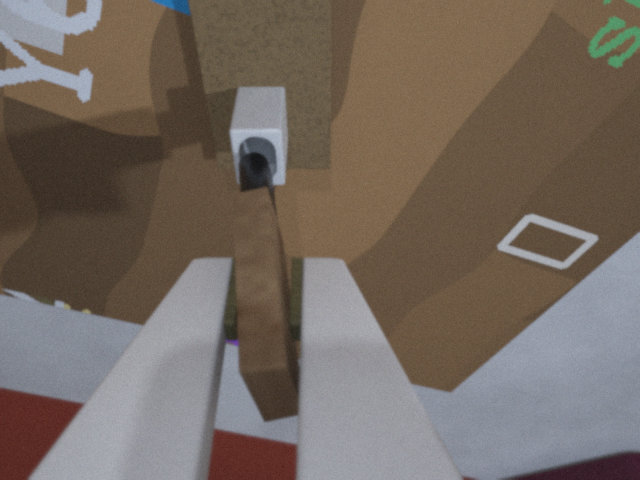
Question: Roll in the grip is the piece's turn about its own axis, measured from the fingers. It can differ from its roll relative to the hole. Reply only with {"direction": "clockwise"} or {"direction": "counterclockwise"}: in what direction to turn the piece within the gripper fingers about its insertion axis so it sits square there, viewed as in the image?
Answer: {"direction": "clockwise"}
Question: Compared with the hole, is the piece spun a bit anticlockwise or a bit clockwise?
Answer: anticlockwise
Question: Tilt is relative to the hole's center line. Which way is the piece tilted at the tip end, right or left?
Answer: Left
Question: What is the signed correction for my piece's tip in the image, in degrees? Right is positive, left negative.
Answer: 7°
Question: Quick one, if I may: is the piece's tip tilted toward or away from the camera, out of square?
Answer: Away
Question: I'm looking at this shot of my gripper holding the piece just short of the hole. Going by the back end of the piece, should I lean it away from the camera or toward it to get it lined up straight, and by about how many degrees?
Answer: Away from the camera, 3°
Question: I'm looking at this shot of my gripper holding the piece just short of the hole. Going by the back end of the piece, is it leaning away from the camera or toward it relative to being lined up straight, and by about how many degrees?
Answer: Toward the camera, 3°
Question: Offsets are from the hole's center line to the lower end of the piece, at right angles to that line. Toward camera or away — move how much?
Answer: 2.6 mm toward the camera.
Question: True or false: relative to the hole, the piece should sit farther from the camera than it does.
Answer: False
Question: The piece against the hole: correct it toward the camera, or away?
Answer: toward the camera
